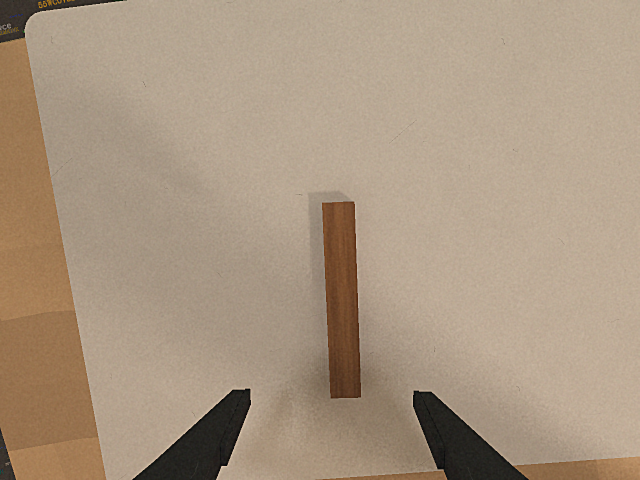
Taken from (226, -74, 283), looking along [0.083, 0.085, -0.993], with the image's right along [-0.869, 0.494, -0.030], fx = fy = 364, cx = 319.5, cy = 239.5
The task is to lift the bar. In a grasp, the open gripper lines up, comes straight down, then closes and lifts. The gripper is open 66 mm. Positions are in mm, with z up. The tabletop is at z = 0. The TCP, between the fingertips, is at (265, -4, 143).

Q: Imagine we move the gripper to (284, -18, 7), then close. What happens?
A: A finger hits the bar on the way in.

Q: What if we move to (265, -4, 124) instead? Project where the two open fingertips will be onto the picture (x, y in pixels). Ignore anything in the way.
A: (259, 374) and (403, 375)

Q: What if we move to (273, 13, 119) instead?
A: (264, 406) and (403, 408)

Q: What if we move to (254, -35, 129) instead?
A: (243, 307) and (394, 308)
